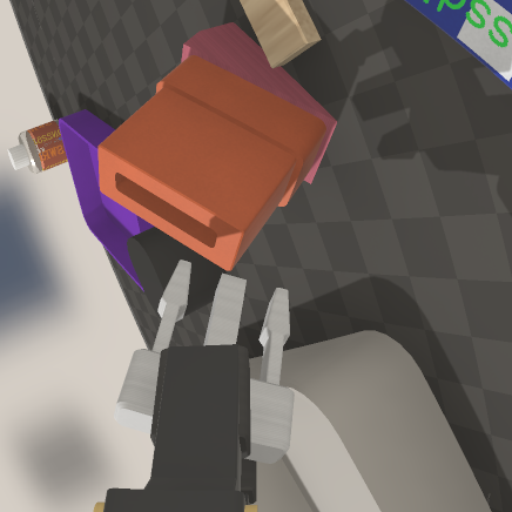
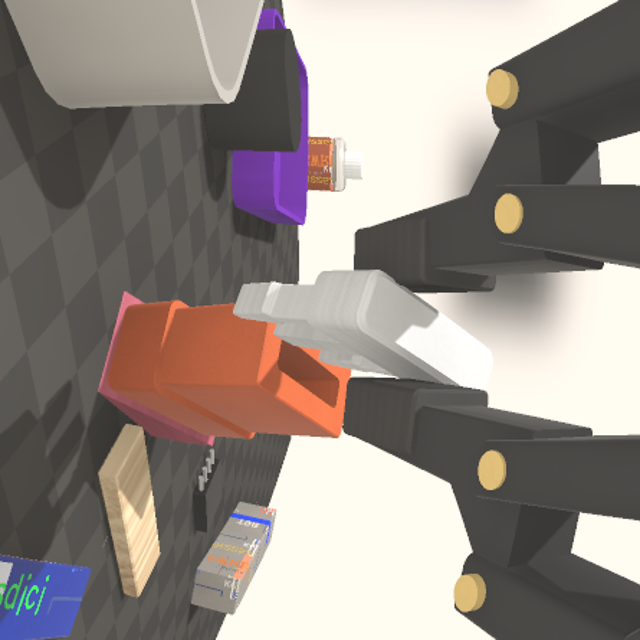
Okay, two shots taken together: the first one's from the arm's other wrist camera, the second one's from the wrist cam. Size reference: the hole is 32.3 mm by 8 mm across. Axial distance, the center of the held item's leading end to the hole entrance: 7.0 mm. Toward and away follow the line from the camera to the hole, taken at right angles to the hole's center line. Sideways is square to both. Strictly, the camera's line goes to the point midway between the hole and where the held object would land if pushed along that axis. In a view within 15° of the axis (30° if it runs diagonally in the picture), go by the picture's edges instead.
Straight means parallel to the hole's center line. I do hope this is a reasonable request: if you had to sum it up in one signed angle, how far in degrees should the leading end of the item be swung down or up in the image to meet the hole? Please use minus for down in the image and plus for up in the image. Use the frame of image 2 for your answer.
-6.1°
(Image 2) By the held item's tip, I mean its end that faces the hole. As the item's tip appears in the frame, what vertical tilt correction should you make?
Tip tilted down
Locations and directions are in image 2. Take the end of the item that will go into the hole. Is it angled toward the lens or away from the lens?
Away from the lens
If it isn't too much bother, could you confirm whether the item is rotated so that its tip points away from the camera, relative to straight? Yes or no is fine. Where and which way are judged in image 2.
Yes
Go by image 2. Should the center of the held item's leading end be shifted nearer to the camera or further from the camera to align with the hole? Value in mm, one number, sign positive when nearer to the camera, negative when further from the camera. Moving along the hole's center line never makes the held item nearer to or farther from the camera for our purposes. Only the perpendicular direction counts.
-22.9
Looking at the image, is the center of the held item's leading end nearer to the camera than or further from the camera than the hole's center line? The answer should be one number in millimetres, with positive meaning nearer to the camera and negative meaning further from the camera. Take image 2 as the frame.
22.9
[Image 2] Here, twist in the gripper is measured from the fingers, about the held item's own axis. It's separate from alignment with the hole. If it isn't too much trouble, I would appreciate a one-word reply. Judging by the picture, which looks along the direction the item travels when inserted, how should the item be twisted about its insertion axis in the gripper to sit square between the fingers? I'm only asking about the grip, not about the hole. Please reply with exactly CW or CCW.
CCW
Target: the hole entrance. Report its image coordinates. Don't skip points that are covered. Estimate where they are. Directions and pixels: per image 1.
[163, 209]
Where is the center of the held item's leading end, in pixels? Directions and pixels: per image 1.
[231, 283]
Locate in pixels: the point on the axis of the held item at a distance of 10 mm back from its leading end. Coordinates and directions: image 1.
[225, 314]
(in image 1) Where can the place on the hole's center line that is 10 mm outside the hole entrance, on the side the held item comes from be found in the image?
[141, 235]
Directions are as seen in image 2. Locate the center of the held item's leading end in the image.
[287, 325]
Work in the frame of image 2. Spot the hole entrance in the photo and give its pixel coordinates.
[311, 374]
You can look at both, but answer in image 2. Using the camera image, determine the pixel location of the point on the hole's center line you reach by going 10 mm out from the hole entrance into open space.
[346, 374]
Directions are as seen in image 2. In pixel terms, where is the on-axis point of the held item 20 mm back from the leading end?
[347, 331]
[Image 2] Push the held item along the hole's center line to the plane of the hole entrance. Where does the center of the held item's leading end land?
[260, 326]
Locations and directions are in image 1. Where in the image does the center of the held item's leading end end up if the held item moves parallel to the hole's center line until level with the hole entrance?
[245, 264]
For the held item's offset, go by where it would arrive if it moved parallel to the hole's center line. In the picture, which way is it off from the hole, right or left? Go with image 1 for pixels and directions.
right
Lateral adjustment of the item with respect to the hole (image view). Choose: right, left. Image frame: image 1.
Left
